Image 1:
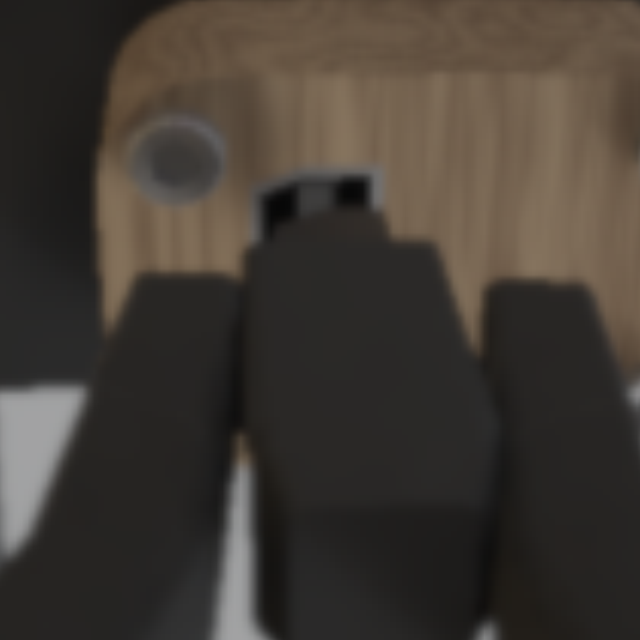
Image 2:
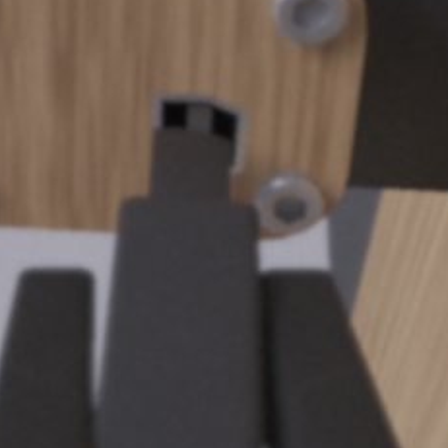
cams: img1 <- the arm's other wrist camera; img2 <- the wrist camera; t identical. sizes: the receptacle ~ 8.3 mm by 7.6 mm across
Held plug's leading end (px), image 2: [190, 161]
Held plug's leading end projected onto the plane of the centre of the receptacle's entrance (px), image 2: [192, 136]
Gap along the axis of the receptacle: 5 mm
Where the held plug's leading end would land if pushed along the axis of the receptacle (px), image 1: [324, 232]

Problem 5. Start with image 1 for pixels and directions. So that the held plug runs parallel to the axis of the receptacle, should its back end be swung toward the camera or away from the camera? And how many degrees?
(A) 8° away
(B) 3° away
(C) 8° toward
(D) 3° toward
A

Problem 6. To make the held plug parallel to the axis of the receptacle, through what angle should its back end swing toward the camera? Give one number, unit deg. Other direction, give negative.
-8
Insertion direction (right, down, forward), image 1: [-0.06, -0.58, 0.81]

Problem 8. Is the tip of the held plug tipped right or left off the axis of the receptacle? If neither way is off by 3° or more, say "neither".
neither
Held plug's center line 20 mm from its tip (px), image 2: [183, 318]
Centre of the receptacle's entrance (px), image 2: [198, 138]
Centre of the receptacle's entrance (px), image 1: [315, 230]
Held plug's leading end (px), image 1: [328, 264]

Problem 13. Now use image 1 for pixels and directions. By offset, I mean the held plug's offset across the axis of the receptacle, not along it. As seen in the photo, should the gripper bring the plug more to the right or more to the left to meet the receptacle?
It should bring it more to the left.

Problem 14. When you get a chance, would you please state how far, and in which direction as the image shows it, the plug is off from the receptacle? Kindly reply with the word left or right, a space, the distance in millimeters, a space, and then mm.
right 1 mm
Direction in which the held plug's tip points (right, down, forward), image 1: [-0.06, -0.45, 0.89]
